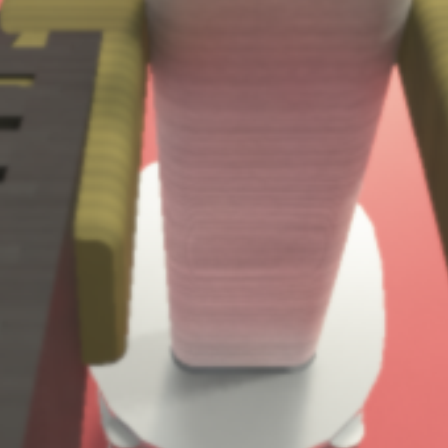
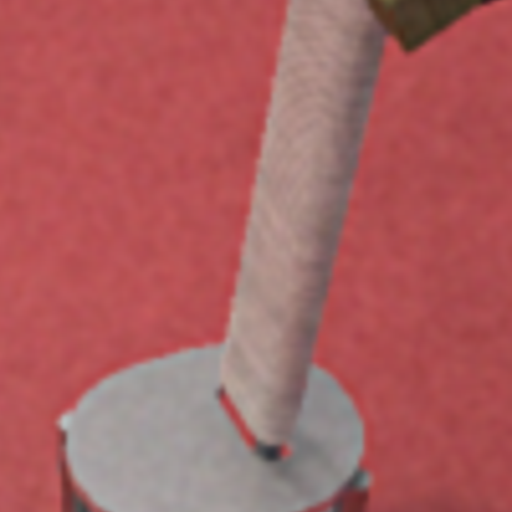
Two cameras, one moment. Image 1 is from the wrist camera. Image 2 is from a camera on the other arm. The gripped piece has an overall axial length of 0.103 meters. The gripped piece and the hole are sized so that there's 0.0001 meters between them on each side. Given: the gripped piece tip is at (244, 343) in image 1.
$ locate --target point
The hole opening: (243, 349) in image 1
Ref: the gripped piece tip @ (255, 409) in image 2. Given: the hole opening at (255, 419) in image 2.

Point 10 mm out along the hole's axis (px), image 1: (245, 318)
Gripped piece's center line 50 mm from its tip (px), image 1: (260, 184)
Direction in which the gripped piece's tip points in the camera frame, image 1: [0.03, 0.56, 0.83]
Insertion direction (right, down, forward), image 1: [0.03, 0.63, 0.77]
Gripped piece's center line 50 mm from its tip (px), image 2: (315, 123)
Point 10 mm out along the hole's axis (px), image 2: (260, 370)
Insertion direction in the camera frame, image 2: [0.02, 0.60, 0.80]
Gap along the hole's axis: 2 mm
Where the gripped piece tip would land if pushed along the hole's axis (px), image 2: (255, 419)
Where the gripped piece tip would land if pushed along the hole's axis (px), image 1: (243, 349)
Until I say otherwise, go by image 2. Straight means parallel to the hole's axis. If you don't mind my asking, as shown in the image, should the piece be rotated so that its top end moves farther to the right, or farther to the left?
Its top end should move 5° farther to the left.
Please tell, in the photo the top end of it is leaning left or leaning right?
right
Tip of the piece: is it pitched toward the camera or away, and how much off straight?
Toward, 3°
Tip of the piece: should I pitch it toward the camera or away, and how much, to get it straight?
Away, 3°
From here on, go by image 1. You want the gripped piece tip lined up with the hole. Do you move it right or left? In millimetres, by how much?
0 mm
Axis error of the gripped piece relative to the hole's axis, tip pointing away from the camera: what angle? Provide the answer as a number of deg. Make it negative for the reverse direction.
5
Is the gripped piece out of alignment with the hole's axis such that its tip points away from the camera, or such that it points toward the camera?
Away
